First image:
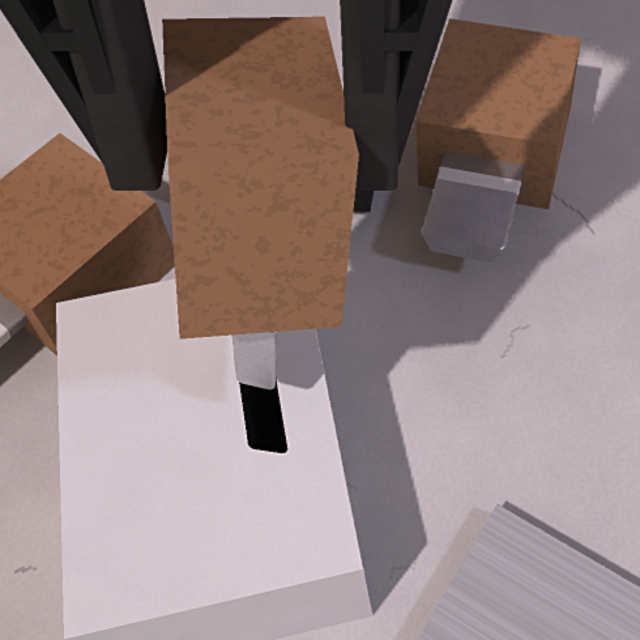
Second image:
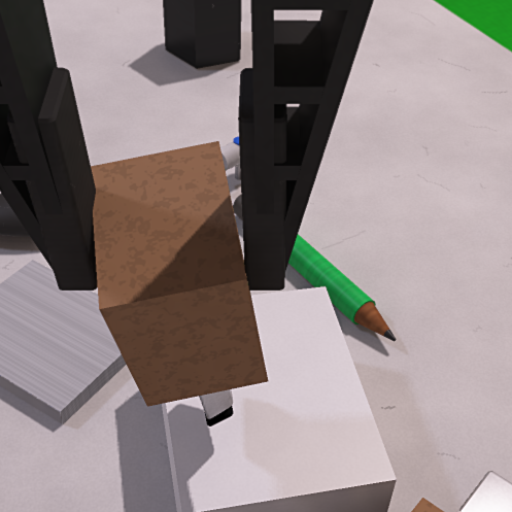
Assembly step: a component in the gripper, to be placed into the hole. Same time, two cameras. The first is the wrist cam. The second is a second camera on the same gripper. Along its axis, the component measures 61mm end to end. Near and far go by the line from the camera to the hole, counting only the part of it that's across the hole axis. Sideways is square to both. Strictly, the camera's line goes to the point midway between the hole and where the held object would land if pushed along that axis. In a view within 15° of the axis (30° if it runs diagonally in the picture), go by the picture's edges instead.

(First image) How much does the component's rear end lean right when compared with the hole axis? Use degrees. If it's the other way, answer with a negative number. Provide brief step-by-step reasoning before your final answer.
Tip at (251, 349)
50 mm back along its center line: (253, 139)
If it were straight, that would be at (198, 183)
The difference has a component of 67.4 px right
At about 6.83 px/mm, that's 67.4 / 6.83 = 9.9 mm
Its rear end leans asin(9.9 / 50) = 11° that way, so its tip points left
Final answer: 11

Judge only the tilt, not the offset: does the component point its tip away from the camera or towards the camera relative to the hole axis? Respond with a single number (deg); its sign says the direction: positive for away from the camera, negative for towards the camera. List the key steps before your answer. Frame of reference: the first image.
Tip at (251, 349)
50 mm back along its center line: (253, 139)
If it were straight, that would be at (198, 183)
The difference has a component of 32.1 px away from the camera
At about 5.18 px/mm, that's 32.1 / 5.18 = 6.2 mm
Its rear end leans asin(6.2 / 50) = 7° that way, so its tip points towards the camera
Final answer: -7

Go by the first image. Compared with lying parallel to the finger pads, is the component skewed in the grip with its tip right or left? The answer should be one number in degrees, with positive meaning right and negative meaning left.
-5

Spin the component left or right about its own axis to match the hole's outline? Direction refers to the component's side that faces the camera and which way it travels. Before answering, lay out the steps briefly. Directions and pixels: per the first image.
Across its tip, its midline runs from (234, 351) to (269, 348)
Matched to the hole, that would run from (234, 351) to (269, 347)
So it's rolled about 2° left
Final answer: Right

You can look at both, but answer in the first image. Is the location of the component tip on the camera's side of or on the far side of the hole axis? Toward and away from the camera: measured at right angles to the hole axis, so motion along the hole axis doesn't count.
Far side

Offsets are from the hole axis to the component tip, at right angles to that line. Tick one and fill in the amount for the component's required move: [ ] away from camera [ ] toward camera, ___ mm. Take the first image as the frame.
Toward camera, 5.8 mm
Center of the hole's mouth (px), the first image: (261, 407)
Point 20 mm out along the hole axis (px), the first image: (245, 357)
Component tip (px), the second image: (215, 381)
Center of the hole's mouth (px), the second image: (215, 393)
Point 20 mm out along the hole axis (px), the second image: (214, 341)
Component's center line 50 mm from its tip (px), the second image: (174, 255)
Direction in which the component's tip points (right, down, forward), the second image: [0.09, 0.56, 0.82]
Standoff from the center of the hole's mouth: 12.0 mm
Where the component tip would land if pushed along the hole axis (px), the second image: (216, 412)
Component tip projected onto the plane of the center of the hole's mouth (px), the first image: (261, 379)
